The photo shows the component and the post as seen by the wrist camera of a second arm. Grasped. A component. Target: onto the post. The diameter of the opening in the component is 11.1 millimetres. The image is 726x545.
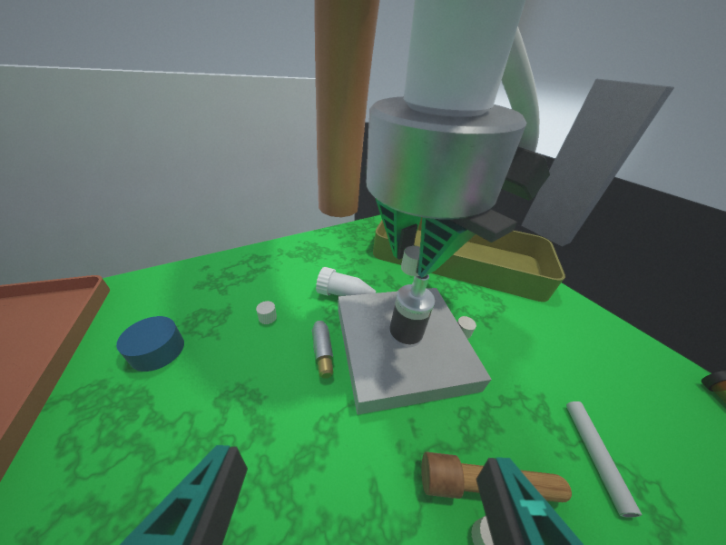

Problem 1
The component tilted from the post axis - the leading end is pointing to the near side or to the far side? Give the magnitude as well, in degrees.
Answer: 0°
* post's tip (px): x=422, y=275
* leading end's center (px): x=412, y=268
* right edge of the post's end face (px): x=429, y=277
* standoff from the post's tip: 3.5 mm
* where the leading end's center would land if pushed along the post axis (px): x=411, y=272
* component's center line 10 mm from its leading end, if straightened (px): x=415, y=257
